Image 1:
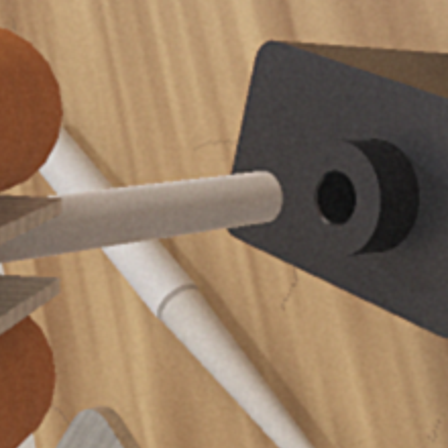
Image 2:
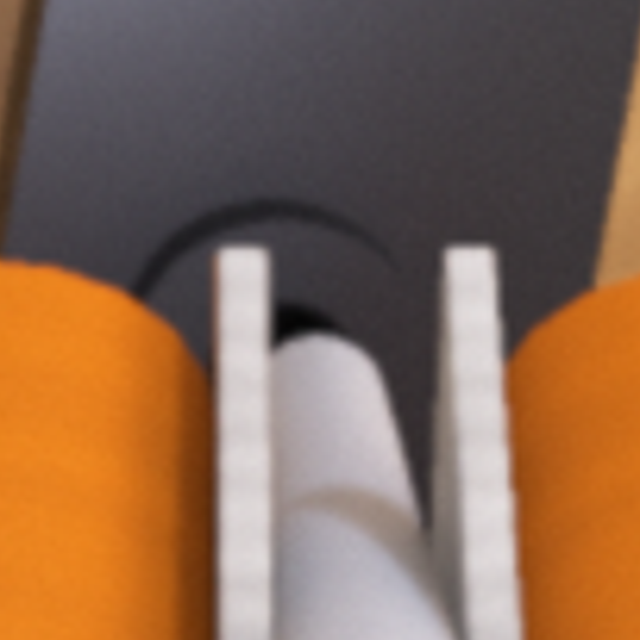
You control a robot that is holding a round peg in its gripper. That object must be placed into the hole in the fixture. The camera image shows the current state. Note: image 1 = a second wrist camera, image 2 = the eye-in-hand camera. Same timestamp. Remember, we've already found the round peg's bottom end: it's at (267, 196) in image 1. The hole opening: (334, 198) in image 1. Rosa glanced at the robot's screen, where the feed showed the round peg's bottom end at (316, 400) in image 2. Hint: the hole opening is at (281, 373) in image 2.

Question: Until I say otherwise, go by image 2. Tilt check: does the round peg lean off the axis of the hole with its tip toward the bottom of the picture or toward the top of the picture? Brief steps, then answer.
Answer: Tip at (316, 400)
30 mm back along its center line: (340, 536)
If it were straight, that would be at (393, 563)
The difference has a component of 27.3 px toward the top of the picture
At about 30.6 px/mm, that's 27.3 / 30.6 = 0.9 mm
Its rear end leans asin(0.9 / 30) = 2° that way, so its tip points toward the bottom of the picture
Answer: down
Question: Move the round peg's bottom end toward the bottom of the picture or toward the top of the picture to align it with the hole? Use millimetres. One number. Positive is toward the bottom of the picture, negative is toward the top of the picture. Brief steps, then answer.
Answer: Tip at (316, 400), hole at (281, 373)
Gap along the axis ≈ 9.8 mm
Pushed straight in, it lands at (297, 359)
Its miss has a component of 13.9 px toward the top of the picture
Scale that way ≈ 23.94 px/mm
Offset = 13.9 / 23.94 = 0.6 mm
Answer: +0.6
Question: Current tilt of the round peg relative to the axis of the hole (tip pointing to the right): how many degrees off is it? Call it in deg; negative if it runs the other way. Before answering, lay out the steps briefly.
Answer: Tip at (316, 400)
30 mm back along its center line: (340, 536)
If it were straight, that would be at (393, 563)
The difference has a component of 53.3 px to the left
At about 31.38 px/mm, that's 53.3 / 31.38 = 1.7 mm
Its rear end leans asin(1.7 / 30) = 3° that way, so its tip points to the right
Answer: +3
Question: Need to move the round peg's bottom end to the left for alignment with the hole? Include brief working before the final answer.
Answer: Tip at (316, 400), hole at (281, 373)
Gap along the axis ≈ 9.8 mm
Pushed straight in, it lands at (297, 359)
Its miss has a component of 15.2 px to the right
Scale that way ≈ 24.43 px/mm
Offset = 15.2 / 24.43 = 0.6 mm
Answer: yes
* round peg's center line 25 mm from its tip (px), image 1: (56, 224)
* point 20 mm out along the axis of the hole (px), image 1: (195, 208)
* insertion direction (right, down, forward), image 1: [0.59, 0.03, 0.80]
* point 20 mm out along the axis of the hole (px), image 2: (322, 464)
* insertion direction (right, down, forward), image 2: [-0.06, -0.13, 0.99]
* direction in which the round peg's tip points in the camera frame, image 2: [0.00, -0.10, 0.99]
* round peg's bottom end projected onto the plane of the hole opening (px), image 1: (331, 192)
